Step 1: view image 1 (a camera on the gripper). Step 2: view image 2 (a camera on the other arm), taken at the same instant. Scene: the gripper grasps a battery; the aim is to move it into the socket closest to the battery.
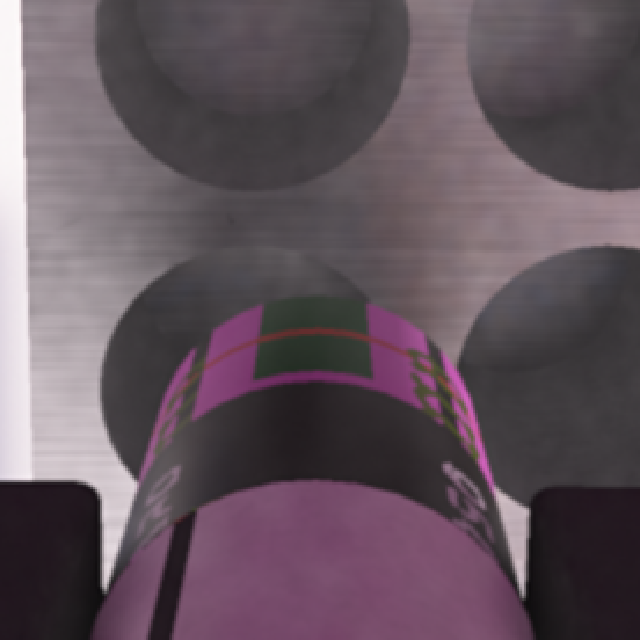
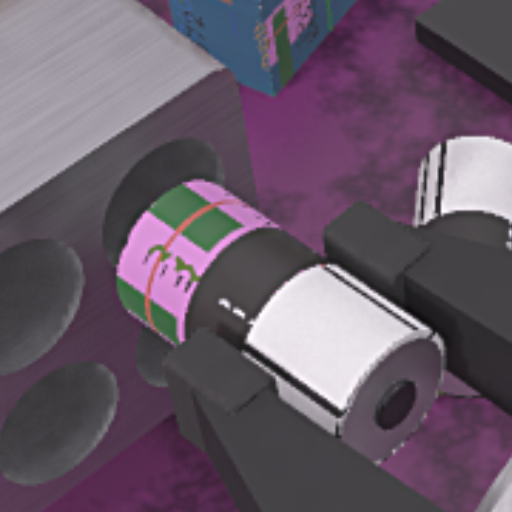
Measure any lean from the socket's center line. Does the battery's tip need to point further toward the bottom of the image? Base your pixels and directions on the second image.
No
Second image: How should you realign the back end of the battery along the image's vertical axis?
Tilt it down
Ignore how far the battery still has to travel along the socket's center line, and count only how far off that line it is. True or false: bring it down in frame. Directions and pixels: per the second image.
False
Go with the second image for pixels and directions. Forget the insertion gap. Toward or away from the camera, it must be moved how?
Away from the camera
